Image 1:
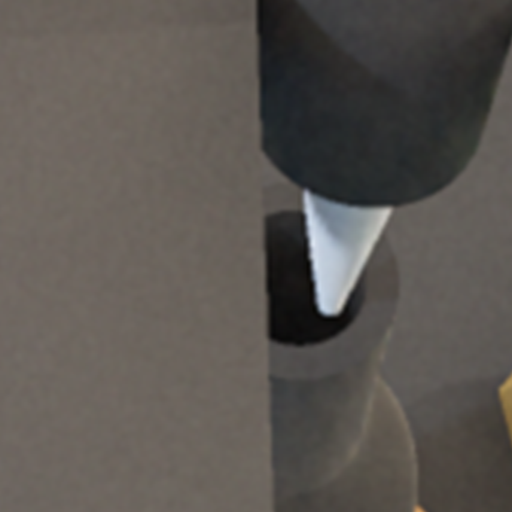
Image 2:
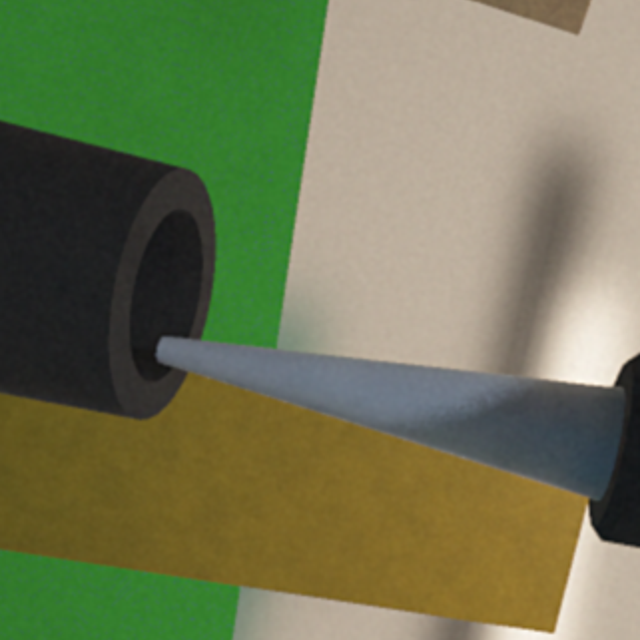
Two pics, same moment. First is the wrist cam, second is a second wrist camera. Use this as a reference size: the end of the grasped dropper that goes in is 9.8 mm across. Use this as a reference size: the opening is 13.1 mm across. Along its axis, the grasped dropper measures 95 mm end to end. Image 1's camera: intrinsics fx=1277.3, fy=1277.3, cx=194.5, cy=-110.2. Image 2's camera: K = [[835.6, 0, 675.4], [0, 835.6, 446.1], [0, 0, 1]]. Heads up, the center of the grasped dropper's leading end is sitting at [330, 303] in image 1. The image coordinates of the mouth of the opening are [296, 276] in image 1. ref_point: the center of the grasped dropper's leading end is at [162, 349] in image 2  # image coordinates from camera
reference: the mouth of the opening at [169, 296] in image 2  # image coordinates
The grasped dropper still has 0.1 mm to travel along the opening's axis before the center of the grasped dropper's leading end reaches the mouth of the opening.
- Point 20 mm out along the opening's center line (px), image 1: [307, 172]
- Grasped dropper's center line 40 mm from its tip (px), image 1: [370, 64]
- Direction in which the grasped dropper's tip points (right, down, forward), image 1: [0.01, 0.64, 0.76]
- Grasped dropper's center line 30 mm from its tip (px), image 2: [555, 432]
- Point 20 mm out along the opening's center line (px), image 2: [441, 357]
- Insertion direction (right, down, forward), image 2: [-0.95, -0.20, -0.23]
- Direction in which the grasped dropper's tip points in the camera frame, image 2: [-0.95, -0.20, -0.23]
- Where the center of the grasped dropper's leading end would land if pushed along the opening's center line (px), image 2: [160, 348]
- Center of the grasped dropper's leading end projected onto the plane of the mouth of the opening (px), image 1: [330, 304]
